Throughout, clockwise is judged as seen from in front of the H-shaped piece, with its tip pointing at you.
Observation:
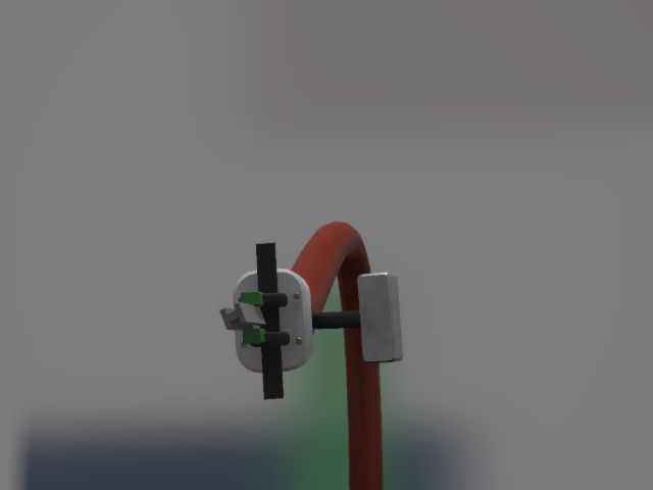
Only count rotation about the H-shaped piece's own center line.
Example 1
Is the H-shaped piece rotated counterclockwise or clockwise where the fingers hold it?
counterclockwise
